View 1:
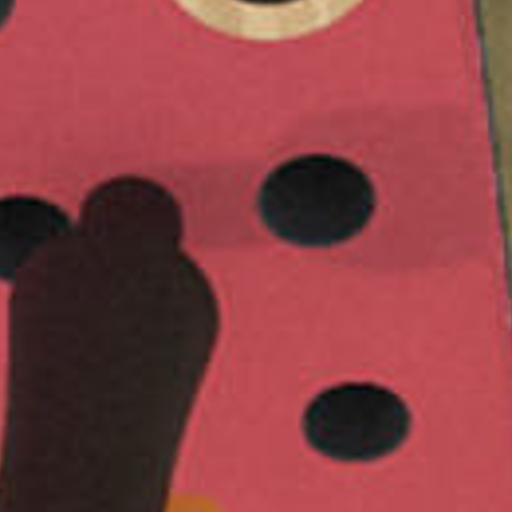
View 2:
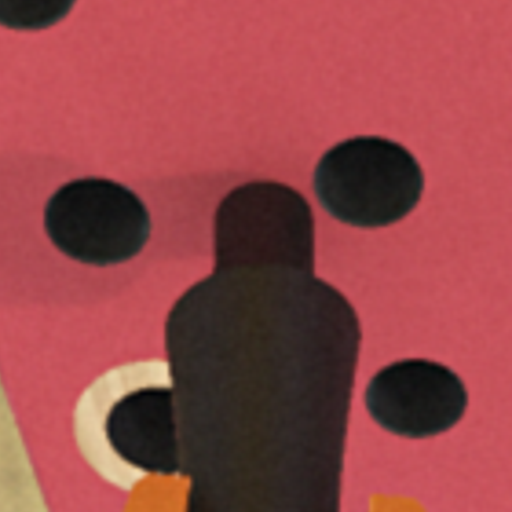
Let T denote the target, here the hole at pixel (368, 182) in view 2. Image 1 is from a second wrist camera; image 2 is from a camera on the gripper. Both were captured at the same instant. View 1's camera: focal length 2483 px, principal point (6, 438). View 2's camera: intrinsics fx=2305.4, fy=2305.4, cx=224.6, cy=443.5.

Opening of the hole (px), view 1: (22, 241)
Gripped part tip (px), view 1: (131, 219)
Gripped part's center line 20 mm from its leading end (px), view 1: (106, 352)
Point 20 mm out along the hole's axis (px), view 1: (4, 399)
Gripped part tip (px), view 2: (264, 216)
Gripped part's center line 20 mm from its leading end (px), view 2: (262, 378)
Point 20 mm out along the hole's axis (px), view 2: (360, 321)
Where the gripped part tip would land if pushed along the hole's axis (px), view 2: (264, 210)
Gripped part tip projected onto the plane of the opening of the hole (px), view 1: (131, 213)
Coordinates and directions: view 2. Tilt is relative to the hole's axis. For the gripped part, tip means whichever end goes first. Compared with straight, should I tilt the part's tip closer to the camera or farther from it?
Farther from the camera.
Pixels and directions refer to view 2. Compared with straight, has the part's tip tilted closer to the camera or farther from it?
Closer to the camera.
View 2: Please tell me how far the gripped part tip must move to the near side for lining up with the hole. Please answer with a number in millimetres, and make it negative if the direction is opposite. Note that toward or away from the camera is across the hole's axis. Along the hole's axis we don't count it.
4
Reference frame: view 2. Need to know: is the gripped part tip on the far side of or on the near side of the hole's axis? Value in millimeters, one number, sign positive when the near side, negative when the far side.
-4
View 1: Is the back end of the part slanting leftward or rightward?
It slants leftward.
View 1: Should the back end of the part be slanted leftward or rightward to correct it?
It should be slanted rightward.
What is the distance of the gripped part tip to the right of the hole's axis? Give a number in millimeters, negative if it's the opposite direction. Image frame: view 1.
9
